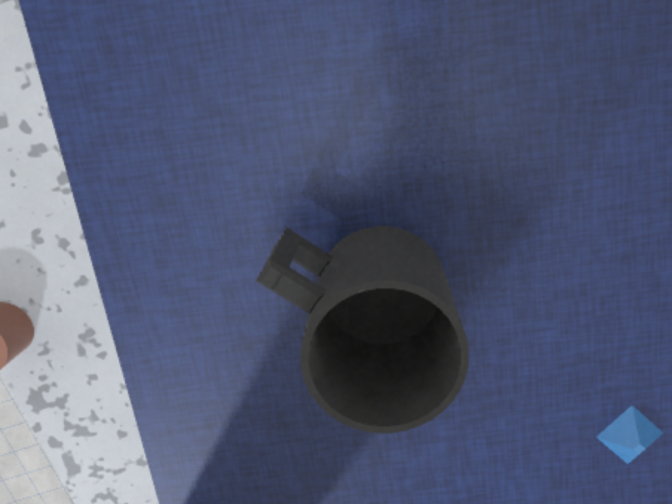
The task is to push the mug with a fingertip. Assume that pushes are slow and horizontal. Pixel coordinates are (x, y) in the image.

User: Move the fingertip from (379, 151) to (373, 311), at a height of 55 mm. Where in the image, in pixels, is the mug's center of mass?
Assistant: (373, 308)

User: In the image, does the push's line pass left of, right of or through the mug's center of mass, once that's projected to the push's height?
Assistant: Through it

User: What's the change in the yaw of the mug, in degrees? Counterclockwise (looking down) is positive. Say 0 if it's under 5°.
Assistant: 0
